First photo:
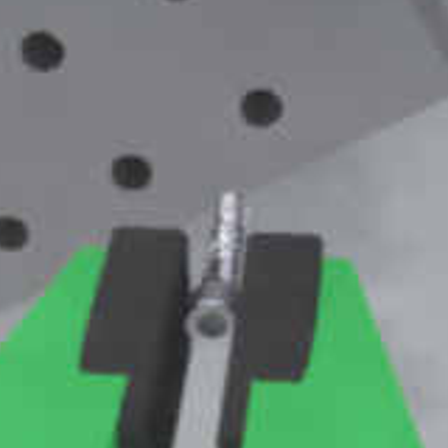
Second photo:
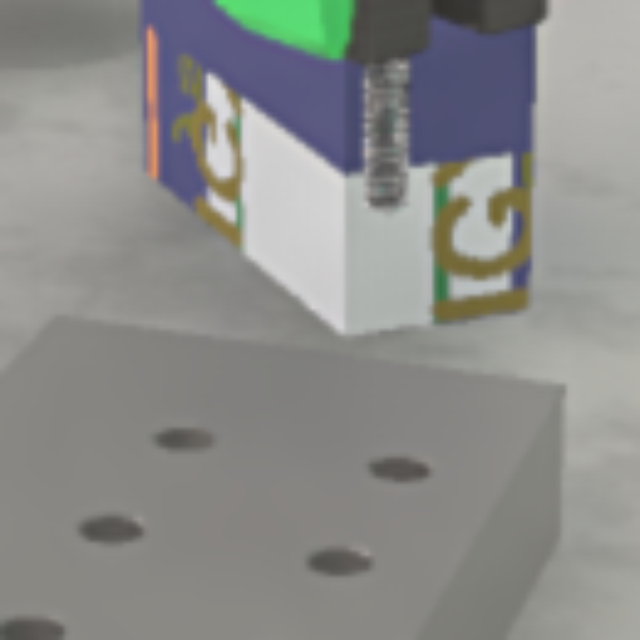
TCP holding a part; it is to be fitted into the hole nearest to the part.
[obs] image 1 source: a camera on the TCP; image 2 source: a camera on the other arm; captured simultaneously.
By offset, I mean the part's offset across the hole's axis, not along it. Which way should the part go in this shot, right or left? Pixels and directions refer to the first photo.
It should go right.
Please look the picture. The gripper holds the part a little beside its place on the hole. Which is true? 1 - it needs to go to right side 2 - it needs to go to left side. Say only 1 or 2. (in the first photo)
1
